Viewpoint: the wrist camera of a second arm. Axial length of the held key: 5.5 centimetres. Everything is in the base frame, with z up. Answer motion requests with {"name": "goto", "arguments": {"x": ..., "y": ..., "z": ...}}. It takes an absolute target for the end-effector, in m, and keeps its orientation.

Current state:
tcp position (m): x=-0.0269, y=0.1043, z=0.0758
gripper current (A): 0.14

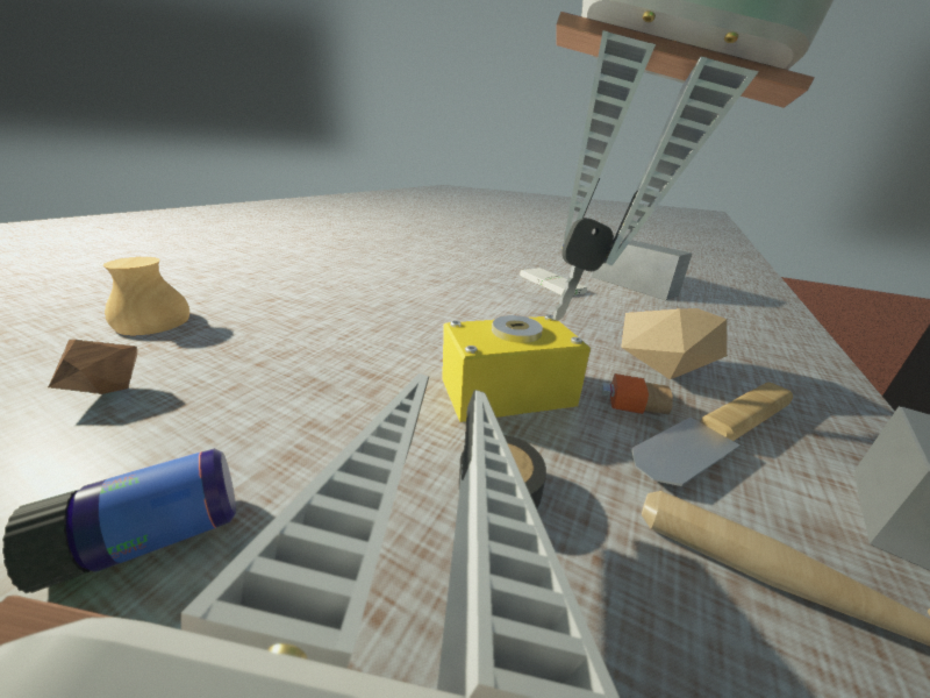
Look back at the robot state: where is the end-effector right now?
x=-0.0269, y=0.1043, z=0.0758
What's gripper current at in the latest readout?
0.14 A
